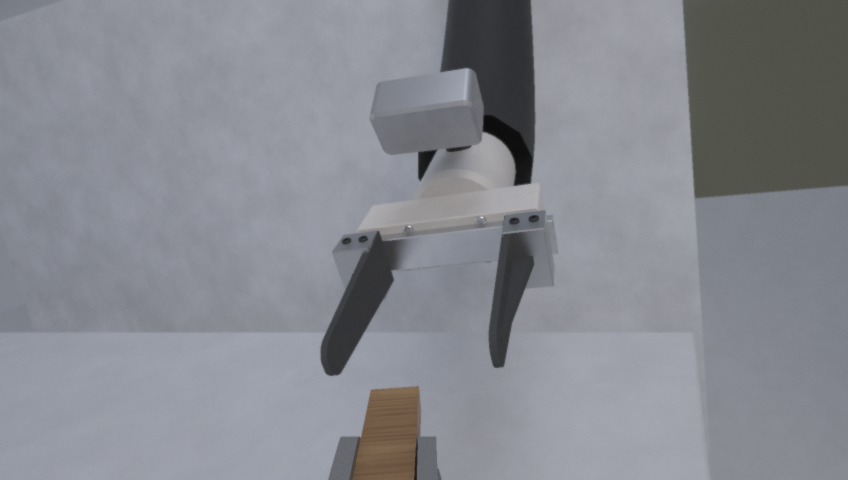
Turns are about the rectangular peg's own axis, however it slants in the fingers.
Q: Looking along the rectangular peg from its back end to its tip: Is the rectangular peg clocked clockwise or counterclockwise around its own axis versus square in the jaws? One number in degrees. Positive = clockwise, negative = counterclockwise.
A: -5
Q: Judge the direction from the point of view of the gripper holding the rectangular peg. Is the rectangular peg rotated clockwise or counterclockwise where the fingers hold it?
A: counterclockwise
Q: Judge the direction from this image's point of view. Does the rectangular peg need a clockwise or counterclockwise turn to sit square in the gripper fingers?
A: clockwise
